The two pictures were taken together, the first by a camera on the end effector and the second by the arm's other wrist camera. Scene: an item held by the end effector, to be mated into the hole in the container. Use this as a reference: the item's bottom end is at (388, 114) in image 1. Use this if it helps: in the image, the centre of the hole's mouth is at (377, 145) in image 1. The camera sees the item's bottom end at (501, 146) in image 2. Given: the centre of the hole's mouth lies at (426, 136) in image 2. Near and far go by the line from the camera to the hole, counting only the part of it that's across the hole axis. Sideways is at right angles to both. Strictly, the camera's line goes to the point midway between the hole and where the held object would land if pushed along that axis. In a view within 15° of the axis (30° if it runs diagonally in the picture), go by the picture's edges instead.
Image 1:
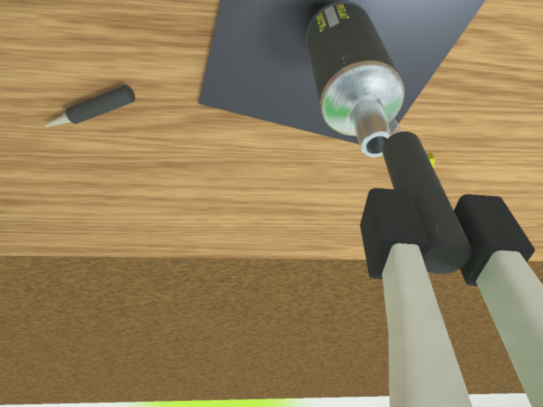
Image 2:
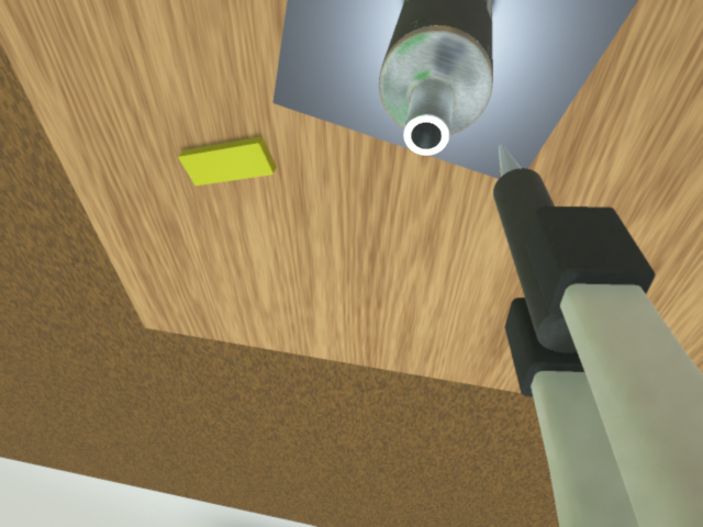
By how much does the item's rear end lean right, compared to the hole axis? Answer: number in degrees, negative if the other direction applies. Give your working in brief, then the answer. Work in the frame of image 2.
Tip at (501, 146)
30 mm back along its center line: (522, 202)
If it were straight, that would be at (502, 211)
The difference has a component of 18.5 px right
At about 4.23 px/mm, that's 18.5 / 4.23 = 4.4 mm
Its rear end leans asin(4.4 / 30) = 8° that way, so its tip points left
So: +8
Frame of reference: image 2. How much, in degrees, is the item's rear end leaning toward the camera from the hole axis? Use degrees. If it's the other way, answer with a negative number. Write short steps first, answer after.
Tip at (501, 146)
30 mm back along its center line: (522, 202)
If it were straight, that would be at (502, 211)
The difference has a component of 9.0 px toward the camera
At about 3.21 px/mm, that's 9.0 / 3.21 = 2.8 mm
Its rear end leans asin(2.8 / 30) = 5° that way, so its tip points away from the camera
So: +5
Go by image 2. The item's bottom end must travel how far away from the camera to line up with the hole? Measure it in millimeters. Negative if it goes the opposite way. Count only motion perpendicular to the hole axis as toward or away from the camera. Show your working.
Image 2: tip at (501, 146), hole at (426, 136)
Image 1: tip at (388, 114), hole at (377, 145)
Let g be the gap along the axis, d the offset away from image 2's camera, and s the offset to the right in image 2
s ≈ 22.4 mm
In image 2 it looks 0.1 mm out along the axis: 0.52 g + 0.85 d - 0.11 s = 0.1
In image 1 it looks 7.3 mm across the axis (right is positive): 0.91 d + 0.42 s = 7.3
Solving: g = 8.7 mm, d = -2.3 mm
So: +2.3
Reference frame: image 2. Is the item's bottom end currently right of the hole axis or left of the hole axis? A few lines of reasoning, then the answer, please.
Tip at (501, 146), hole at (426, 136)
Gap along the axis ≈ 8.7 mm
Pushed straight in, it lands at (500, 130)
Its miss has a component of 73.9 px right
Scale that way ≈ 3.3 px/mm
Offset = 73.9 / 3.3 = 22.4 mm
So: right
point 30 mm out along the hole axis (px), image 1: (395, 195)
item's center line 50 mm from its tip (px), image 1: (420, 197)
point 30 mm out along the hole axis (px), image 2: (416, 194)
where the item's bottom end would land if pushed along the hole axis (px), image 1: (382, 101)
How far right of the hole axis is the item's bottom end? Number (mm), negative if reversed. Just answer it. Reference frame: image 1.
+8.0
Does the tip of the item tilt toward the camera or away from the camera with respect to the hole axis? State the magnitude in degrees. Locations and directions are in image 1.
away, 10°
